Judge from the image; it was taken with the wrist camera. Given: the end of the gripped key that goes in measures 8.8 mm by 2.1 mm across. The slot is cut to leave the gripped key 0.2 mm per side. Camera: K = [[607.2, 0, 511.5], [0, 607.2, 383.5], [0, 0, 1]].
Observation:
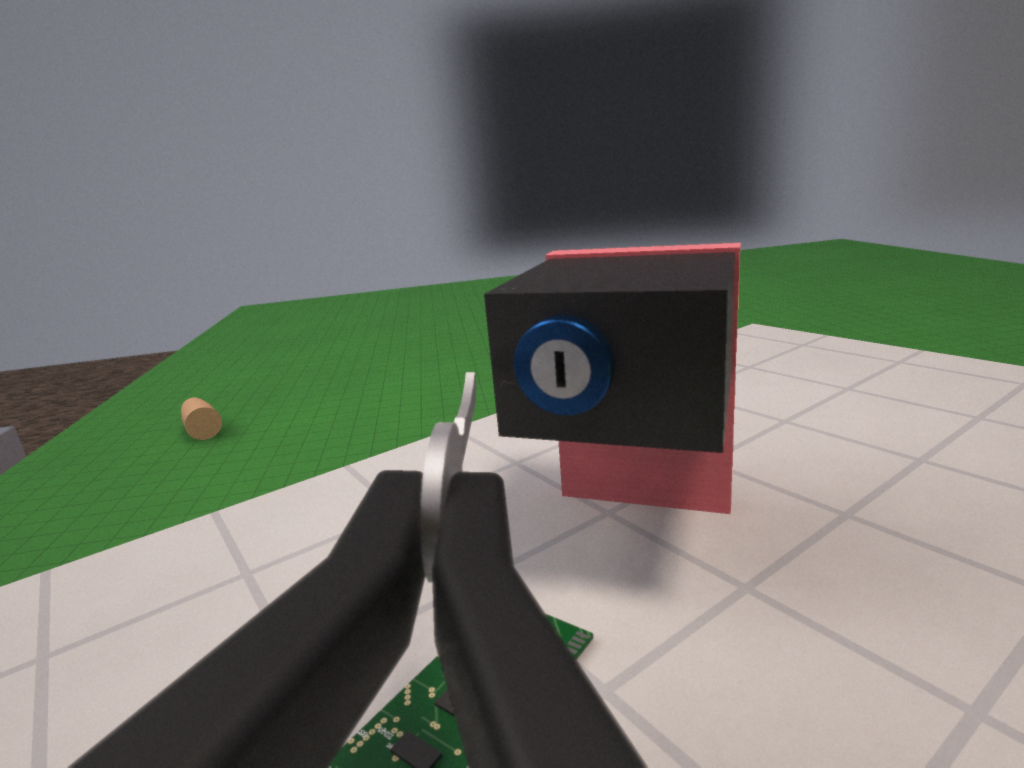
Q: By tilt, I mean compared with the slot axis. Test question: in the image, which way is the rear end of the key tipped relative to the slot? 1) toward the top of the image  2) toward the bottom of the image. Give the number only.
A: 2

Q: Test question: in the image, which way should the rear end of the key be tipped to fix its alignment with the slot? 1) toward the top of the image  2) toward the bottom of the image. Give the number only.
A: 1

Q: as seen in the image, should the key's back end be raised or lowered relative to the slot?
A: it should be raised.

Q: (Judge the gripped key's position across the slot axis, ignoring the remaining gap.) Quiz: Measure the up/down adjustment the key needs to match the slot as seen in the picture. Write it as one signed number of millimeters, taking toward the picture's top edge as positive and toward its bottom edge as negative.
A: +5.4 mm

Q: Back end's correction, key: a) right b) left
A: b

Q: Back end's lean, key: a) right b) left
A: a

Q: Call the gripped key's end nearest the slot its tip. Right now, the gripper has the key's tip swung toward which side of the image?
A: Left

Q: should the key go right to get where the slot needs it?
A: yes

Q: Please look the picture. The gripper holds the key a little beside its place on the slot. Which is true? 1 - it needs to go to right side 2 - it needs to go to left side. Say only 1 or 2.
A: 1

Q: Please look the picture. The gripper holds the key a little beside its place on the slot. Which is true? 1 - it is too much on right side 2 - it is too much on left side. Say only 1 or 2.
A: 2

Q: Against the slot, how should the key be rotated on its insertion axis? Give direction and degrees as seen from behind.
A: Anticlockwise 6°

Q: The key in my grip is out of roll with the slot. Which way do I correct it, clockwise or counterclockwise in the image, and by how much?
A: Counterclockwise, by 6°.

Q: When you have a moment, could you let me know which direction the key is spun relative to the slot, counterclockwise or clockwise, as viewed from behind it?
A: Clockwise
